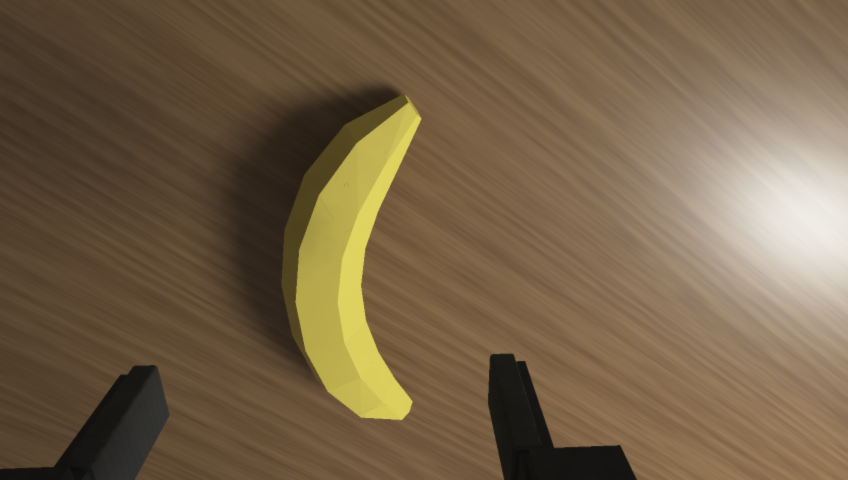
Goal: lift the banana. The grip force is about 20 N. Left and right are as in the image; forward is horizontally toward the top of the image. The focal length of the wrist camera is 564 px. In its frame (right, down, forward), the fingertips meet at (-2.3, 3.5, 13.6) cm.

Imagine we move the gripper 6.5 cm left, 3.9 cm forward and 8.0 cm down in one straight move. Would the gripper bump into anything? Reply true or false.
true

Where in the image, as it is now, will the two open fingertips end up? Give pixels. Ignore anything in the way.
(37, 147) and (271, 142)
